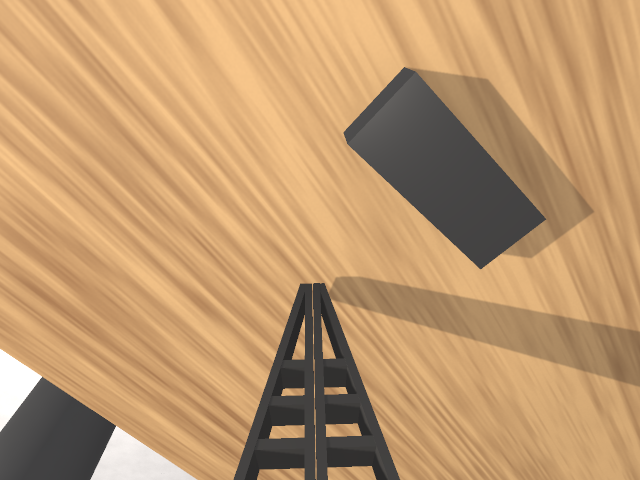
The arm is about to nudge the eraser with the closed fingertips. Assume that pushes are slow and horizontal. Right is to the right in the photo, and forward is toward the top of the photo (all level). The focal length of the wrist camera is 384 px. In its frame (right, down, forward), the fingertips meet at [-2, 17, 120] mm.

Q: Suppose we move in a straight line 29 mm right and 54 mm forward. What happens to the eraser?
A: It slides, and turns clockwise by about 40° (seen from above).
